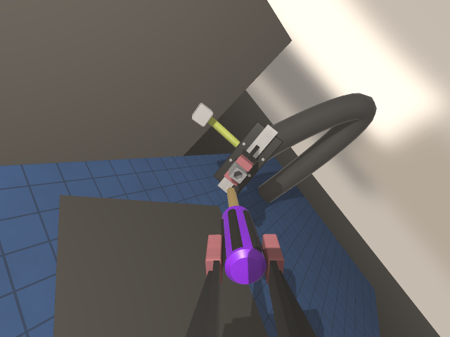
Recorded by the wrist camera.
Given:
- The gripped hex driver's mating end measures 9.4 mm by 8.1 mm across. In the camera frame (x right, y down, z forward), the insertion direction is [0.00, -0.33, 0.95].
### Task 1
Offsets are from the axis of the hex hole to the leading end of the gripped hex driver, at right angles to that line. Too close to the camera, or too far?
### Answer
Too far.

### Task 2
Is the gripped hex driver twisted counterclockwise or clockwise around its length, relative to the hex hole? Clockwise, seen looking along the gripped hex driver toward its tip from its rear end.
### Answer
Counterclockwise

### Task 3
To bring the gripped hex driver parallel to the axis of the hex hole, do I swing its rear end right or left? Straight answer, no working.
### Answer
Left

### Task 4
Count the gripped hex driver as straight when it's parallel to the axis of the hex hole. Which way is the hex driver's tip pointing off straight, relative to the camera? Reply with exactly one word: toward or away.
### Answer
away

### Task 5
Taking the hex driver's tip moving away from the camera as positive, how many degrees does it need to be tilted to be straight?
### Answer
-4°
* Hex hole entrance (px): (238, 175)
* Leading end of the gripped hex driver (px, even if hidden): (230, 190)
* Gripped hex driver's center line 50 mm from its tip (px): (235, 212)
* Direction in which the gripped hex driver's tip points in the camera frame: [-0.03, -0.26, 0.97]

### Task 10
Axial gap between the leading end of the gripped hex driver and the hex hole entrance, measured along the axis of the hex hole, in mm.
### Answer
Unclear at this size: probably 0 to 13 mm. A closer look would help.
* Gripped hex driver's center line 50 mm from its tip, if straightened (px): (233, 215)
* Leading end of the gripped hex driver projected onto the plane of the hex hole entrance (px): (230, 187)
